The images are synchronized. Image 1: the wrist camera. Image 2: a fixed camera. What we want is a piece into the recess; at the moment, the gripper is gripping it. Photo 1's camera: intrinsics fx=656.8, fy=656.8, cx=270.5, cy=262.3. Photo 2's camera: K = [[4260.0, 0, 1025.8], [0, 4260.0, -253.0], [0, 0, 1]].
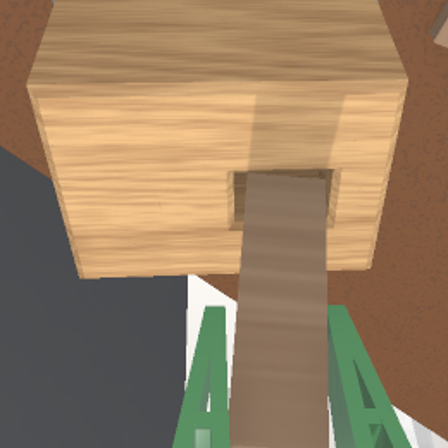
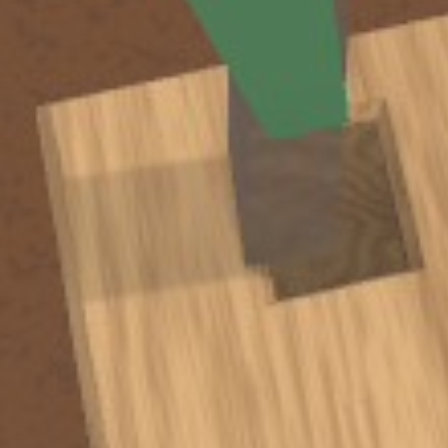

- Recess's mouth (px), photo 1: [282, 200]
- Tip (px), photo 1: [284, 189]
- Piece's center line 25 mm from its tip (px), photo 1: [281, 292]
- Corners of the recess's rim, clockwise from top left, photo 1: [233, 175], [334, 173], [328, 223], [234, 226]
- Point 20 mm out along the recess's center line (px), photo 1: [291, 270]
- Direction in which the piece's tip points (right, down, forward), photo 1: [0.04, -0.82, 0.57]
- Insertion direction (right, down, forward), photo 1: [-0.07, -0.72, 0.69]
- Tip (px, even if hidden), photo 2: [279, 200]
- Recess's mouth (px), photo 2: [324, 199]
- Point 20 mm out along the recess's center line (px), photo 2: [297, 77]
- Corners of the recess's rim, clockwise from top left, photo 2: [241, 139], [373, 109], [408, 261], [272, 293]
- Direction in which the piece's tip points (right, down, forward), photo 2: [-0.16, 0.63, 0.76]
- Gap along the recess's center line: 1 mm
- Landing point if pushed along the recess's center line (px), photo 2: [282, 209]
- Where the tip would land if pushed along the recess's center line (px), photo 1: [284, 184]
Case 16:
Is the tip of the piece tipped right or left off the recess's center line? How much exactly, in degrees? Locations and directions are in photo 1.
7° right
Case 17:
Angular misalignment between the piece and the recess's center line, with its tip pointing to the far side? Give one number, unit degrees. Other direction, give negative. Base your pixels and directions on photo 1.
-8
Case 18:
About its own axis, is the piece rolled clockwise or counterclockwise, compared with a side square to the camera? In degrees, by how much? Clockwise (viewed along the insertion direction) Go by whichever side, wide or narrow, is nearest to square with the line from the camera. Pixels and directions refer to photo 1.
4° clockwise
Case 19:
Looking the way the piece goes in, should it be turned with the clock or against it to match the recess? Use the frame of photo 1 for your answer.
Against it
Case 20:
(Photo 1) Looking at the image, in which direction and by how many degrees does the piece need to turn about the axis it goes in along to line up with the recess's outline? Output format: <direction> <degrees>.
counterclockwise 3
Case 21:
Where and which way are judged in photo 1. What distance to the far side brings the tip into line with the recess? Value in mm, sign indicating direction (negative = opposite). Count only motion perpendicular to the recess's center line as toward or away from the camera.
4
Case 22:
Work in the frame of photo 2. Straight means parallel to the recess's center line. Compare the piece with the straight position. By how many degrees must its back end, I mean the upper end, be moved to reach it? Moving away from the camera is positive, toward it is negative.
+6°
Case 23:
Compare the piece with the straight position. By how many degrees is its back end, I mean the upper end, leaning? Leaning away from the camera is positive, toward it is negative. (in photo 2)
-6°
